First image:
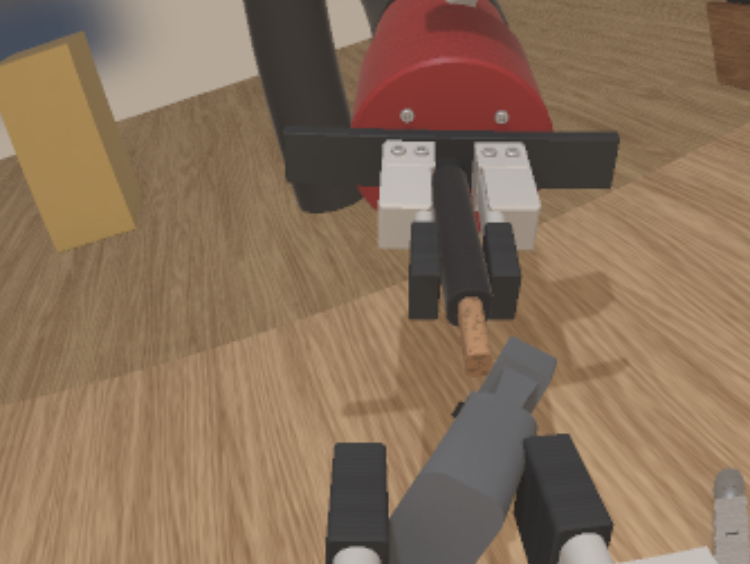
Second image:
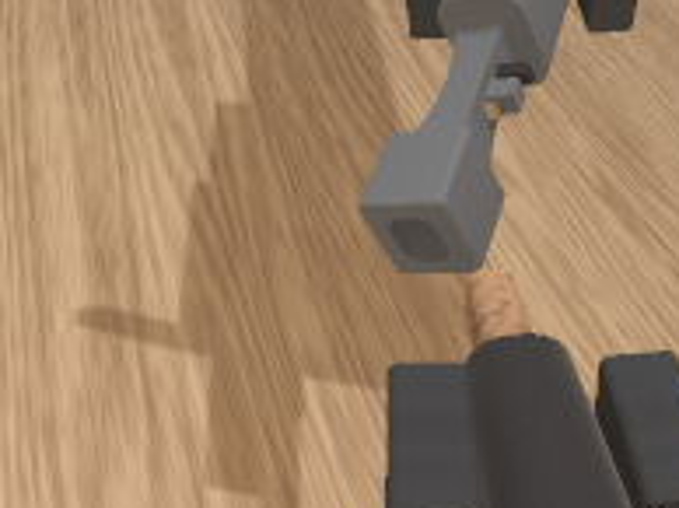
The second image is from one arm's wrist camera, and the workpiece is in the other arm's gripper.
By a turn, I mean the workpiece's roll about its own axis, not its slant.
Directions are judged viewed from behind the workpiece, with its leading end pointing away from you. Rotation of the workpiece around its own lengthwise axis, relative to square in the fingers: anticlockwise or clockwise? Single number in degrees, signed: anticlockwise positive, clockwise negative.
-26
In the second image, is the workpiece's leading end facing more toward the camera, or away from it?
Toward
